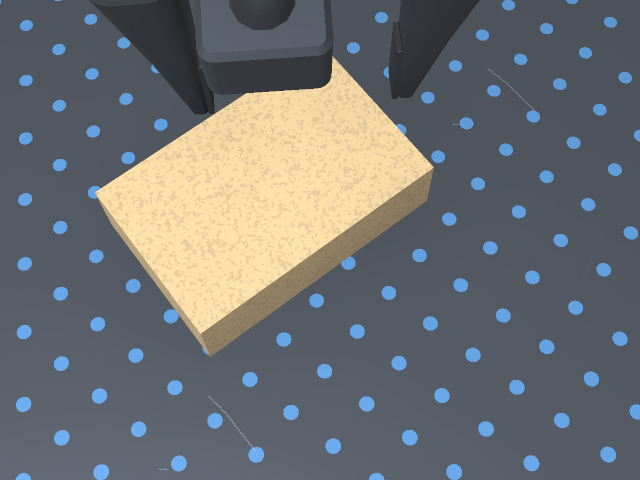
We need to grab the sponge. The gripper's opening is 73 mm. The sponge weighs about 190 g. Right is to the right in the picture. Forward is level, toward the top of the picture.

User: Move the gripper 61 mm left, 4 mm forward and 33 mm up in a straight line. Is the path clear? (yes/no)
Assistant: no
